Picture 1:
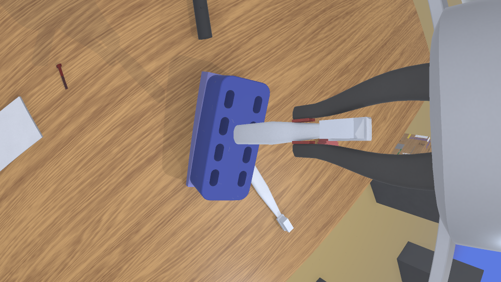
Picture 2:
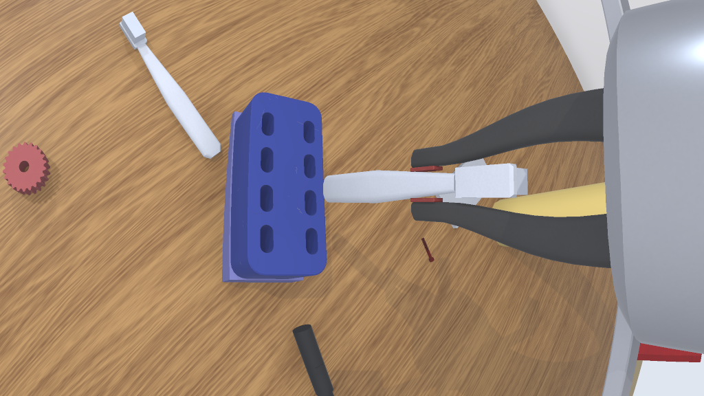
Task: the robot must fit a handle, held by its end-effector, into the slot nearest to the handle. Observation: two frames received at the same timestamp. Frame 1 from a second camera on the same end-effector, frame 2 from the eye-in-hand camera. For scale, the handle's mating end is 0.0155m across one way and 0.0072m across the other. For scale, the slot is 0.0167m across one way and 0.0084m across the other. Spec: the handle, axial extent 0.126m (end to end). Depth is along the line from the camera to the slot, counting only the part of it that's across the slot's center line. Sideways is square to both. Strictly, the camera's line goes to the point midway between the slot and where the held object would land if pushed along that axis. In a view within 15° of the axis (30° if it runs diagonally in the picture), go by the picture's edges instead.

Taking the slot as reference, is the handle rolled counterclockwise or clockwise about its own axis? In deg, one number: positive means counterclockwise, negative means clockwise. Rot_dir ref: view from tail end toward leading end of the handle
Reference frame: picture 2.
+5
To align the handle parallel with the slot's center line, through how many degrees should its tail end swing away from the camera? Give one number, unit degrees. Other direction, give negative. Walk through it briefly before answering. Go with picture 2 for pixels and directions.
Leading end at (326,189)
50 mm back along its center line: (377,186)
If it were straight, that would be at (378,162)
The difference has a component of 10.3 px closer to the camera
At about 1.56 px/mm, that's 10.3 / 1.56 = 6.6 mm
Its tail end leans asin(6.6 / 50) = 8° that way, so its leading end points farther from the camera
So: +8
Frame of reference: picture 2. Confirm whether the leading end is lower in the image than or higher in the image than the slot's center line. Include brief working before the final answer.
Leading end at (326,189), slot at (310,202)
Gap along the axis ≈ 22.6 mm
Pushed straight in, it lands at (308,198)
Its miss has a component of 4.8 px up in the image
Scale that way ≈ 1.58 px/mm
Offset = 4.8 / 1.58 = 3.0 mm
So: higher
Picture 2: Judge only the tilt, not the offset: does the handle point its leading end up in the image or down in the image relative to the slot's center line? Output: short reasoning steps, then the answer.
Leading end at (326,189)
50 mm back along its center line: (377,186)
If it were straight, that would be at (378,162)
The difference has a component of 21.0 px down in the image
At about 2.1 px/mm, that's 21.0 / 2.1 = 10.0 mm
Its tail end leans asin(10.0 / 50) = 12° that way, so its leading end points up in the image
So: up
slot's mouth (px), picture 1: (224,126)
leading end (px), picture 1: (235,134)
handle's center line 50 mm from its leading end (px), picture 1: (272,132)
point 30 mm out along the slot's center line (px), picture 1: (239,133)
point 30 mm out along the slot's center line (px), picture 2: (335,190)
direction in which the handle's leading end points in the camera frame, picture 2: [-0.53, 0.00, 0.85]
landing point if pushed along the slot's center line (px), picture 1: (224,129)
